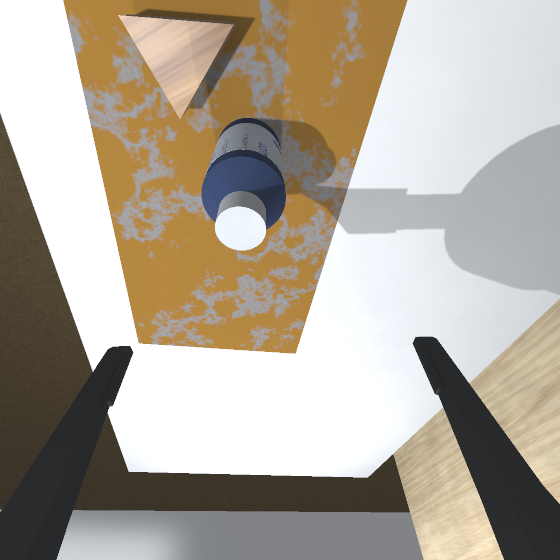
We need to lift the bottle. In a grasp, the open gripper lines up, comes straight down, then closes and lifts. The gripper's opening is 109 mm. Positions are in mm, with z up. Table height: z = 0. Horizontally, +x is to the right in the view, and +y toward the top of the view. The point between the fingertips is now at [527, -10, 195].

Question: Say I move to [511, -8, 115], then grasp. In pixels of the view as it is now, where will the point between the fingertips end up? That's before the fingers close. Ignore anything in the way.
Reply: [243, 228]

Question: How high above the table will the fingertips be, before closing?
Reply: 115 mm

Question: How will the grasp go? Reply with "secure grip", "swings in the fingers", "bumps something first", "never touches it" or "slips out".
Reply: secure grip

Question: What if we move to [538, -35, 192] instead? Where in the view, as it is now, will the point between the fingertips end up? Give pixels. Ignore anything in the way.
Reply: [297, 370]

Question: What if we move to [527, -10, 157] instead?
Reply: [272, 279]

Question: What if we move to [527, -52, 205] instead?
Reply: [275, 417]

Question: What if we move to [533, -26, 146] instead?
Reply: [284, 287]

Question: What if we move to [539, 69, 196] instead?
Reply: [324, 123]

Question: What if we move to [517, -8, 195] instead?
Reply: [247, 341]

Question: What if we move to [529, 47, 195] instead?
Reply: [276, 210]

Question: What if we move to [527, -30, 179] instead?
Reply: [274, 341]
